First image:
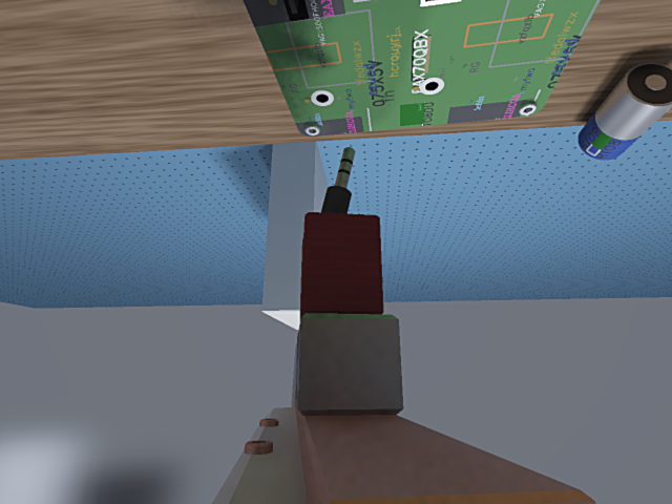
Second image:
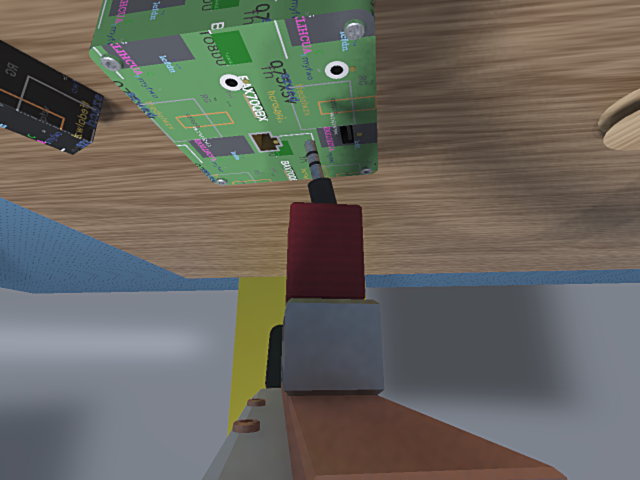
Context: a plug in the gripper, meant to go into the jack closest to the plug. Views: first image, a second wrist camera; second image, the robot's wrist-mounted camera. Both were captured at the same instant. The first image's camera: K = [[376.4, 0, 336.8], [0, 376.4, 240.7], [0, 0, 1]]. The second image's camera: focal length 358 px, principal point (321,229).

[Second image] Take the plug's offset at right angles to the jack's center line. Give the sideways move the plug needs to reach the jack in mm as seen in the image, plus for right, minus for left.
+8.4 mm
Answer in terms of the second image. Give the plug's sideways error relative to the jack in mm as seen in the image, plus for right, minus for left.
-8.4 mm
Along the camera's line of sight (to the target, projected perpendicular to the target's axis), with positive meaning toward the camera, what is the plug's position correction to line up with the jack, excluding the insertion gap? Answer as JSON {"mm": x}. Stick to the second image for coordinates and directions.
{"mm": 5.0}
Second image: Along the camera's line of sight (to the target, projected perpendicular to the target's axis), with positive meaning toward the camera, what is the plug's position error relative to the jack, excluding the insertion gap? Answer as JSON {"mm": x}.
{"mm": -5.0}
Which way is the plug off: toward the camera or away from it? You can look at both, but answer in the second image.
Away from the camera, 5.0 mm.
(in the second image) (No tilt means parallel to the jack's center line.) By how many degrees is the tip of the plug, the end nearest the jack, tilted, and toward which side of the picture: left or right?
12.7° to the left
